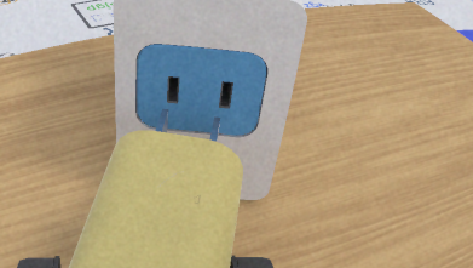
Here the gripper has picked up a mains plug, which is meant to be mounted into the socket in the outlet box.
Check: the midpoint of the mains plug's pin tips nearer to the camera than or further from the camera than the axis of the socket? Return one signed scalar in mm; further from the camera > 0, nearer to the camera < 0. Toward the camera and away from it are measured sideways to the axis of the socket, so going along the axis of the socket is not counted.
+7.7
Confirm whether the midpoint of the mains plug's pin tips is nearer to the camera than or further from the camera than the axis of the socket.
Further
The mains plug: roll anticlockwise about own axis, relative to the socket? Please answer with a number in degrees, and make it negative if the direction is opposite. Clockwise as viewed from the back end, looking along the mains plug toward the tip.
0
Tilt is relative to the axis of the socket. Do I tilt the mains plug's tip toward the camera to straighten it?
No.
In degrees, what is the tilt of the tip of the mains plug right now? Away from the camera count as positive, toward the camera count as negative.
-3°
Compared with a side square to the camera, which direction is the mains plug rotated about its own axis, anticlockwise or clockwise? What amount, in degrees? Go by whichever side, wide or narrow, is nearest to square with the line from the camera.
7 degrees anticlockwise
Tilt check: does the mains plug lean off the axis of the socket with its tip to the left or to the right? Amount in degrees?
6 degrees right
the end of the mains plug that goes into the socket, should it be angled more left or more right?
left
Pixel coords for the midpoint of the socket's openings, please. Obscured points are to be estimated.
(199, 92)
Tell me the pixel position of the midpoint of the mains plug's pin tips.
(190, 122)
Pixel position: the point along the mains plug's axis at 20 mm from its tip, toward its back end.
(176, 178)
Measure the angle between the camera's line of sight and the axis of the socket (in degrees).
33
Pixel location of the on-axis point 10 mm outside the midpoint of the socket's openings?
(198, 116)
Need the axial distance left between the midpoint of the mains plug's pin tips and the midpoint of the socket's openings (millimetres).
1.7
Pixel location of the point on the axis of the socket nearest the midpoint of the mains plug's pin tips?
(199, 96)
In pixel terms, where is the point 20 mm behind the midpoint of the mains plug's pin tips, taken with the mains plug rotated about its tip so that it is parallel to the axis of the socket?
(186, 176)
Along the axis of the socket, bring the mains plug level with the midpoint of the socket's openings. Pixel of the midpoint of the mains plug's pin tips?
(191, 118)
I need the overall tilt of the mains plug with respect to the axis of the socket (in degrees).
7
